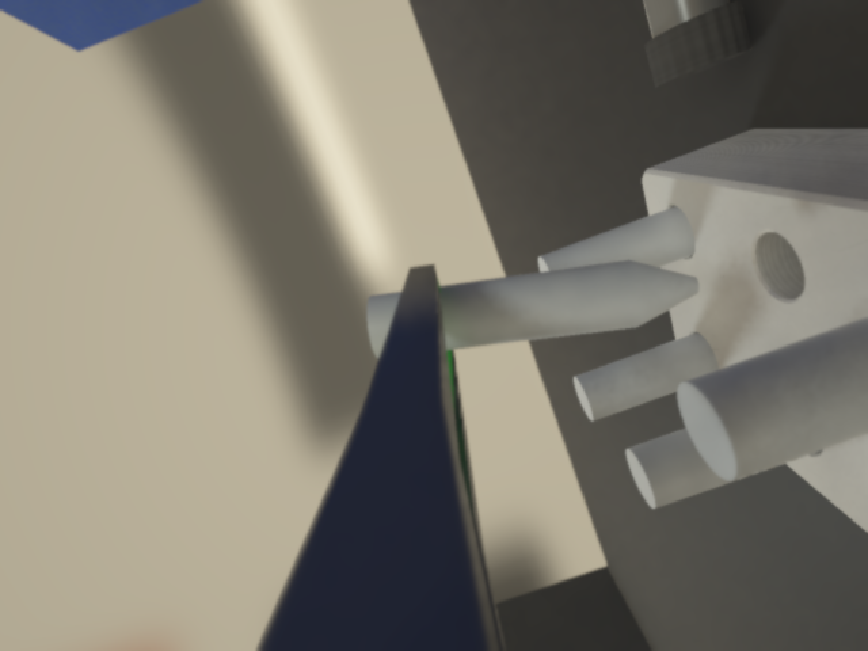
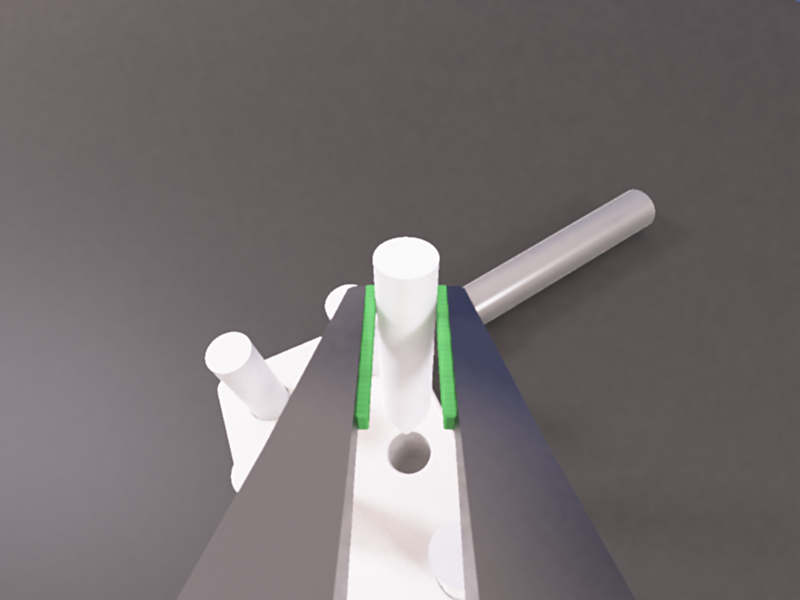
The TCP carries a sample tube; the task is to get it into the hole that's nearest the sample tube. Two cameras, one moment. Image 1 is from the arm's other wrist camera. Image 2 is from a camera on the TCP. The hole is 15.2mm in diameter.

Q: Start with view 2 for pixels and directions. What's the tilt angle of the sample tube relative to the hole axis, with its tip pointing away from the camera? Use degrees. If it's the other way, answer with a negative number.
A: -9.7
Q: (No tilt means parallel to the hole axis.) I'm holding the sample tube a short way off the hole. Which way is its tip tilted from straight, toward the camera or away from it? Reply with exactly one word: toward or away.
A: toward
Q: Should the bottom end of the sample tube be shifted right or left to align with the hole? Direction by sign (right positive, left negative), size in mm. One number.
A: -1.4
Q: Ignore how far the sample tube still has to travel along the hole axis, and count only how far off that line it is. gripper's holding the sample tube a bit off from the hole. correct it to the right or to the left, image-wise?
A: to the left
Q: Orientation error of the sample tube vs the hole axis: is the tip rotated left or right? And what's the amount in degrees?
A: Left, 9.7°
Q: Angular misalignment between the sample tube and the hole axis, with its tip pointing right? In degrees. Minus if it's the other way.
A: -9.7
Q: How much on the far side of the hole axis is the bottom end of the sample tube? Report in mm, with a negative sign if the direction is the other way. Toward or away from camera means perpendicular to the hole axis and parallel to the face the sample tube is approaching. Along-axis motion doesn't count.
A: 1.9
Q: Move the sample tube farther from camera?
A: No
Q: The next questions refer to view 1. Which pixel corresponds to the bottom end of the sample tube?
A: (695,285)
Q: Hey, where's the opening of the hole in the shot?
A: (776,267)
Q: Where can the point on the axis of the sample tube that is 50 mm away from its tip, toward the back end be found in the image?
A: (463,315)
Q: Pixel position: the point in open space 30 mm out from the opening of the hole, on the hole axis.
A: (639,316)
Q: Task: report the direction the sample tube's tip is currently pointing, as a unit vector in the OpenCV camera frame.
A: [0.98, -0.13, -0.12]
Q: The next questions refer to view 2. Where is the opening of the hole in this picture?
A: (409,451)
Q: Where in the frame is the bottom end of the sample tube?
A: (406,428)
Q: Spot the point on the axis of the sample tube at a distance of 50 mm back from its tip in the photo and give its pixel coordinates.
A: (406,320)
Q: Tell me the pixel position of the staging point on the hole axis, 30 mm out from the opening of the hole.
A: (398,420)
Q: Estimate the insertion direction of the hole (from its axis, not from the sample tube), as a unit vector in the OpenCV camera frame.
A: [0.11, 0.55, 0.83]
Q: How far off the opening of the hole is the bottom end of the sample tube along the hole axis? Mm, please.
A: 16.3 mm
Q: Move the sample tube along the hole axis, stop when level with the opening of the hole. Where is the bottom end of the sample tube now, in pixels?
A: (411,445)
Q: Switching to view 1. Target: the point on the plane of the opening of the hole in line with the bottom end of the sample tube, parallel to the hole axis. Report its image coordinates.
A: (769,258)
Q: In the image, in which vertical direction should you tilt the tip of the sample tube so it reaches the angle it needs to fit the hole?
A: Up
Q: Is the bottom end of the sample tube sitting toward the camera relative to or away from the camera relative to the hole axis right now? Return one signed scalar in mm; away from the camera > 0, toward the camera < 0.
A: 0.9
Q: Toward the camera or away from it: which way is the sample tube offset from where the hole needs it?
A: Away
